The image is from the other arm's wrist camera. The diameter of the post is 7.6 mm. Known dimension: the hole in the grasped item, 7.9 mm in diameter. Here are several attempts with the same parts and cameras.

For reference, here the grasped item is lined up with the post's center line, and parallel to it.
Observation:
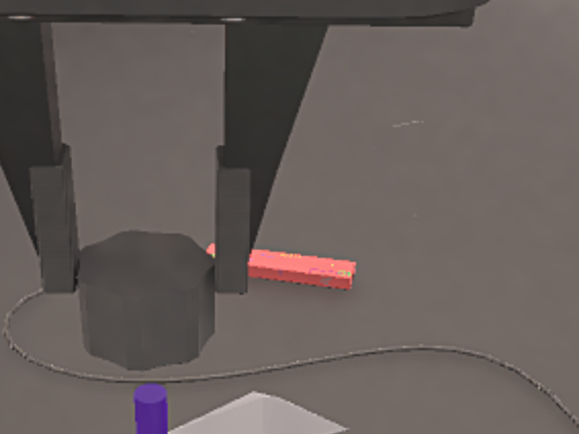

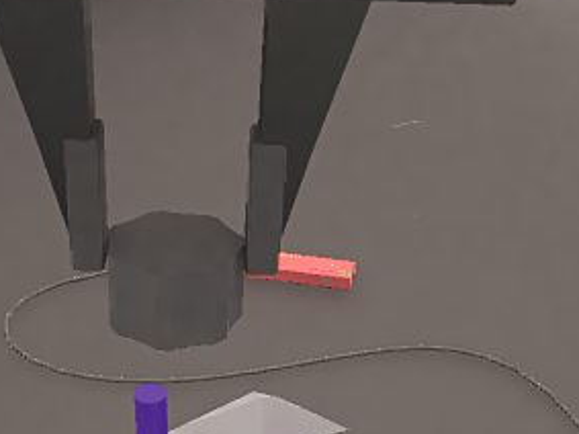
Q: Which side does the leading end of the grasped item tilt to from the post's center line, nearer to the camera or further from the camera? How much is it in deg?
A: Nearer, 1 deg
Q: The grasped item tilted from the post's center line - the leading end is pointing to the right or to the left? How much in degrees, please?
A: Left, 1 deg
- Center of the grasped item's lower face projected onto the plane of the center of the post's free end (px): (176, 391)

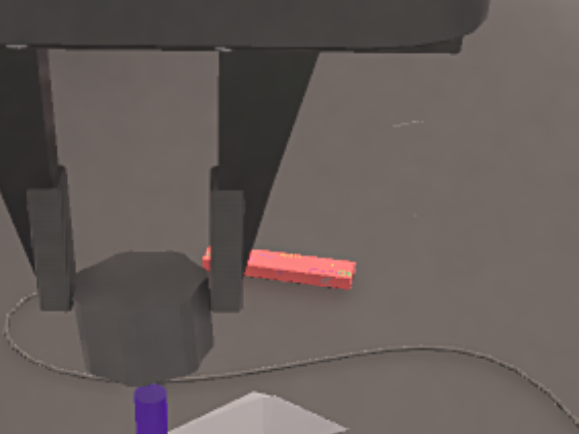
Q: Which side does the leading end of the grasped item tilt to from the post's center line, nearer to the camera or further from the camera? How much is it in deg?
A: Nearer, 3 deg
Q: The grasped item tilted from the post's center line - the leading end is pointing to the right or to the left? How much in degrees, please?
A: Right, 4 deg
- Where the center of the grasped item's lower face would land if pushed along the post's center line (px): (150, 393)

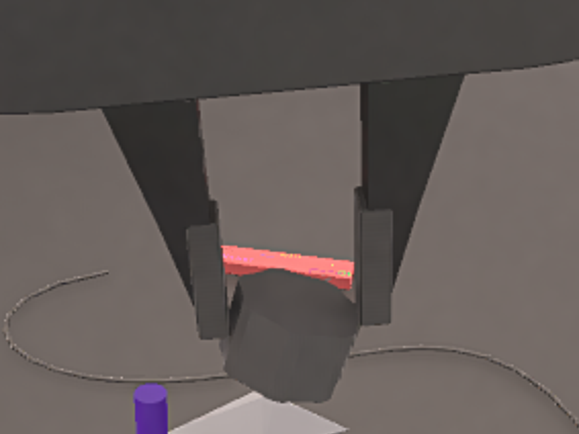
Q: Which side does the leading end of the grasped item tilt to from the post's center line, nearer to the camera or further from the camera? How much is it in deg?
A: Nearer, 2 deg
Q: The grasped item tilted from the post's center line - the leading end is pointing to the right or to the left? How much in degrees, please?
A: Left, 14 deg
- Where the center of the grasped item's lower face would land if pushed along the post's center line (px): (277, 386)

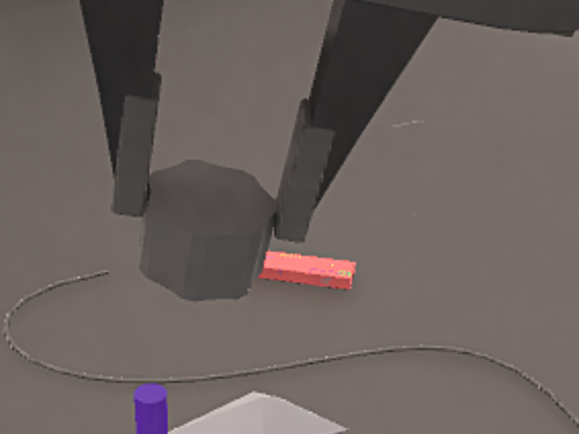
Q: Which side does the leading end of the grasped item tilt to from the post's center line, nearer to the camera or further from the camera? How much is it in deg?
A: Further, 8 deg
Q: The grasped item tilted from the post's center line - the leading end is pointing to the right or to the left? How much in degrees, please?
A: Left, 9 deg
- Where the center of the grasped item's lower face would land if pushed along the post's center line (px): (199, 349)

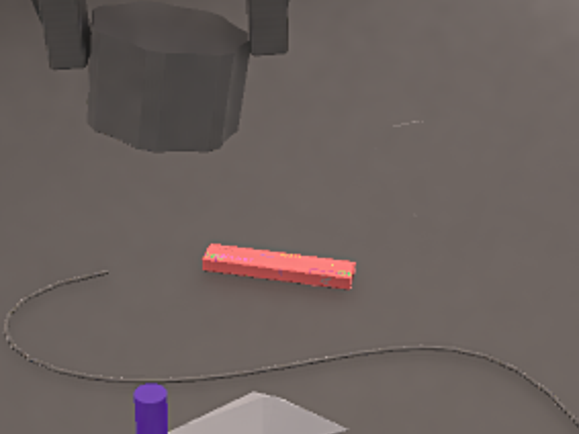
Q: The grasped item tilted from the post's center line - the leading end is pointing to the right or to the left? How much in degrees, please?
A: Left, 7 deg
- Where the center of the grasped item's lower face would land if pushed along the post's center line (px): (168, 392)

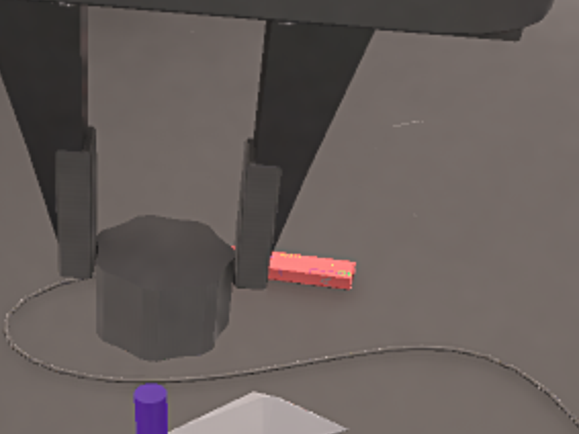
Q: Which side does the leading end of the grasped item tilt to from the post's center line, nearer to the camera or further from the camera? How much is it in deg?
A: Further, 3 deg
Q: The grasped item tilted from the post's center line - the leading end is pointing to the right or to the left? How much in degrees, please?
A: Left, 4 deg
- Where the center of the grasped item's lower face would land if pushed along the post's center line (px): (163, 394)

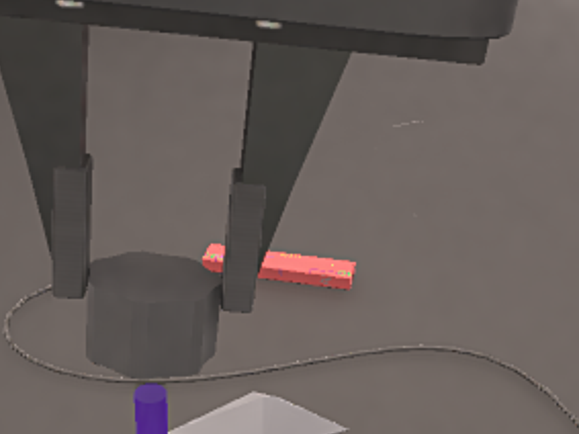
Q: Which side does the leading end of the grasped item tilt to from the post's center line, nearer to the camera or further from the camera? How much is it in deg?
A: Nearer, 8 deg
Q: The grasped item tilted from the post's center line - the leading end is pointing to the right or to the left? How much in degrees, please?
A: Left, 6 deg
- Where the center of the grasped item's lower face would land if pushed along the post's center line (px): (150, 393)
